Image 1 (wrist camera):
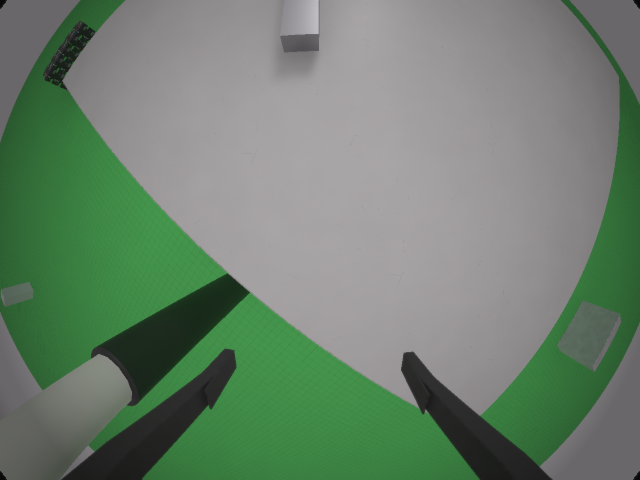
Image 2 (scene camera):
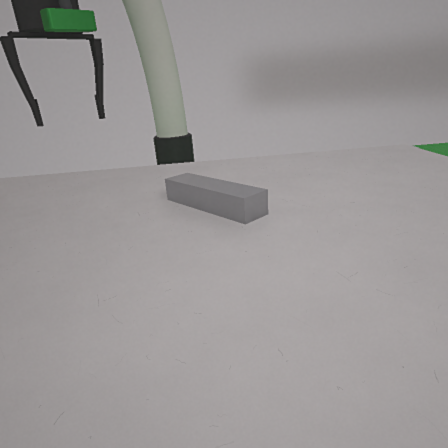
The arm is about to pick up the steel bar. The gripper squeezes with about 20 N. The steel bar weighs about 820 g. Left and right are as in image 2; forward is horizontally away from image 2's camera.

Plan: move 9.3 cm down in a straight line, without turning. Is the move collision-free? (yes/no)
no
